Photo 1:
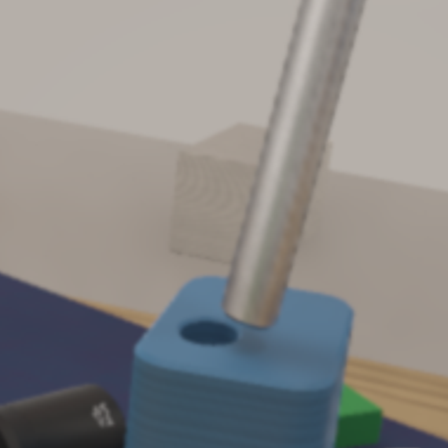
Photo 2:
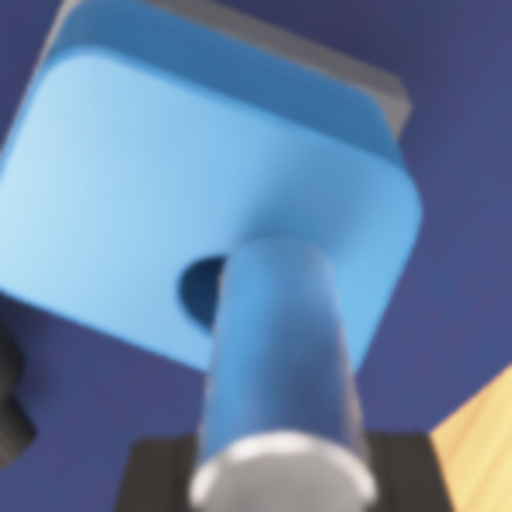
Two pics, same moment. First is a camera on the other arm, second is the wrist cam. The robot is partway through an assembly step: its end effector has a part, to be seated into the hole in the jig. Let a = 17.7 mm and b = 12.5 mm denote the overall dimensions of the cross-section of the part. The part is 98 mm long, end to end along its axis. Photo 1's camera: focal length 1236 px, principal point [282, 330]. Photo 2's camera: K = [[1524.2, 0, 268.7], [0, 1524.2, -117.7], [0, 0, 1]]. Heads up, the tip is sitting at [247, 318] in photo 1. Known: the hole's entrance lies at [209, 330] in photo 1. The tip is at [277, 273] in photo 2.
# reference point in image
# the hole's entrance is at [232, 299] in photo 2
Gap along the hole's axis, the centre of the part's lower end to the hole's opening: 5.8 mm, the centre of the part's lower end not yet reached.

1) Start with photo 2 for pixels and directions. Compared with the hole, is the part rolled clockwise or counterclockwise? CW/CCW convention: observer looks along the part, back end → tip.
counterclockwise
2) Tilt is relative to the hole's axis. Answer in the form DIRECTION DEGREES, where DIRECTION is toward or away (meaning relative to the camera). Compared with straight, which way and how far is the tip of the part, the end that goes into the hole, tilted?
away 8
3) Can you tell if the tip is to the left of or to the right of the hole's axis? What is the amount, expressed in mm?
right, 7.5 mm
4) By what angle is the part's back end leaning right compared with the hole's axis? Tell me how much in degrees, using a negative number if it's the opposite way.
-1
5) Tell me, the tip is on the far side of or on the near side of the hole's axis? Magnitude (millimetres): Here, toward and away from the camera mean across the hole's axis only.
near side, 6.0 mm
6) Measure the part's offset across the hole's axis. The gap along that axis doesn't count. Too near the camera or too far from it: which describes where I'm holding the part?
Too near the camera.
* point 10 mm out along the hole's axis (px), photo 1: [214, 288]
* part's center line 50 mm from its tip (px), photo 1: [306, 97]
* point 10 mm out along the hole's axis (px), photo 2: [233, 324]
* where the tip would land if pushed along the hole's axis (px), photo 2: [276, 260]
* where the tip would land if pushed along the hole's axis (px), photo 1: [244, 342]
